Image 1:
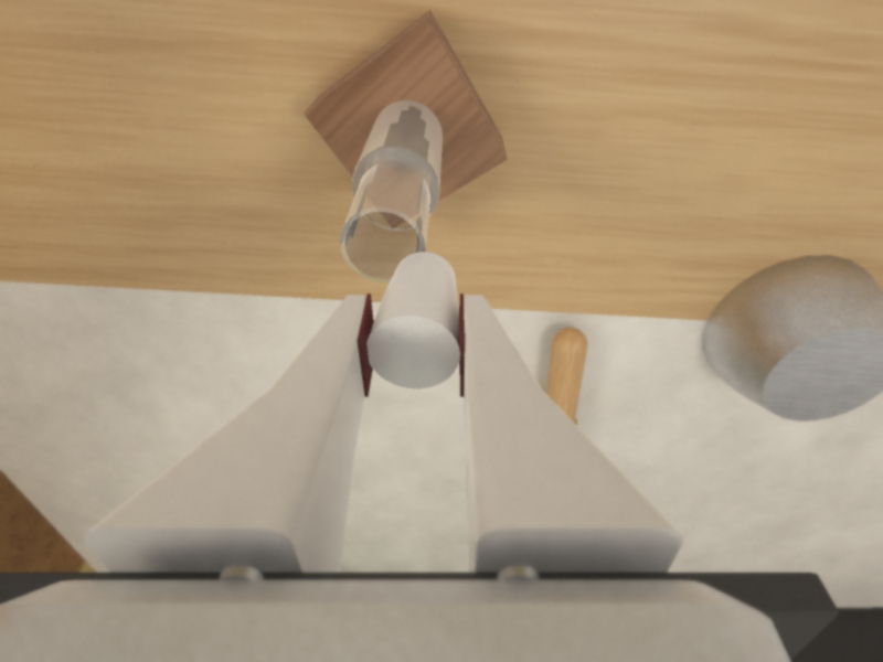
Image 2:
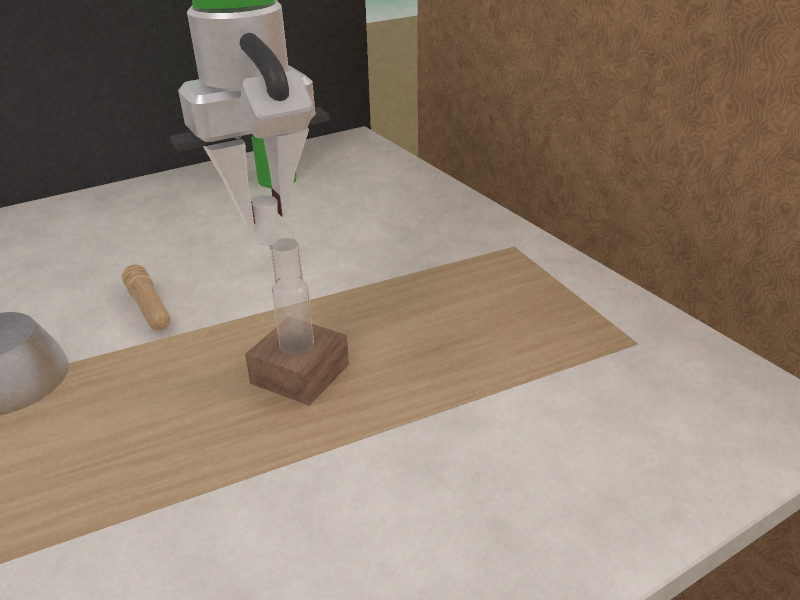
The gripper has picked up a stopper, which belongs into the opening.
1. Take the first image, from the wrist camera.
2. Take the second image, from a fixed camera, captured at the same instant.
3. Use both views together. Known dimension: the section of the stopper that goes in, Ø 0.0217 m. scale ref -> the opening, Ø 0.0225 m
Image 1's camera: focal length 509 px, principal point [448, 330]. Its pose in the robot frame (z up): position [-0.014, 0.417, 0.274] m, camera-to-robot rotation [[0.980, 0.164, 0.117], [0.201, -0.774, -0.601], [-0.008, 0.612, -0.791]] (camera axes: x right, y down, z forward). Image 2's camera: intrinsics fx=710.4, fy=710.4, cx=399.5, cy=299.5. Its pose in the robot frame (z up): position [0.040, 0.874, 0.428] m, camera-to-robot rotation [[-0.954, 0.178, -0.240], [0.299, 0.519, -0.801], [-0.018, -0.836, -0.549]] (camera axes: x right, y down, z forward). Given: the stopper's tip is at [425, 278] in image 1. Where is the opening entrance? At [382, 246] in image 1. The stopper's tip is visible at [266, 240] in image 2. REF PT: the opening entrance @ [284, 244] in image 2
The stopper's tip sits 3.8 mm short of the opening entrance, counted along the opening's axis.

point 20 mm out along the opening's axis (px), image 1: [374, 283]
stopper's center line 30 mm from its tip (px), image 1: [415, 339]
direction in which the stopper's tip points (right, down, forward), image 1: [0.05, -0.59, 0.80]
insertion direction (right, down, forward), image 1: [0.01, -0.61, 0.79]
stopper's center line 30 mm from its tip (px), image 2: [263, 207]
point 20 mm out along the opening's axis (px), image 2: [282, 223]
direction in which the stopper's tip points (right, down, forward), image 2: [-0.03, 0.84, 0.55]
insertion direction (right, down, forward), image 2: [0.02, 0.84, 0.55]
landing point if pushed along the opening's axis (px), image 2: [267, 244]
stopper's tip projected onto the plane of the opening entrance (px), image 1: [425, 272]
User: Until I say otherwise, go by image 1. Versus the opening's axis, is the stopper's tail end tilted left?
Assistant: yes
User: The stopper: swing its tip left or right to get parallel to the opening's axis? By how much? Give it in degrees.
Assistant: left, 2°
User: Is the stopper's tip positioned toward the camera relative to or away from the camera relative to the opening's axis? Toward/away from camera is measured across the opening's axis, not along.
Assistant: away
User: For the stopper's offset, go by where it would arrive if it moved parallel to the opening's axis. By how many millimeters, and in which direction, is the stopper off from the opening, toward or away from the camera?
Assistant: 6 mm away from the camera
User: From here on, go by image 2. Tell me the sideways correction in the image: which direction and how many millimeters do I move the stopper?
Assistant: Right, 14 mm
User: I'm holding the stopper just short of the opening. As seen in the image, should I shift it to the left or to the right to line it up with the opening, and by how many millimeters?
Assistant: To the right, 14 mm
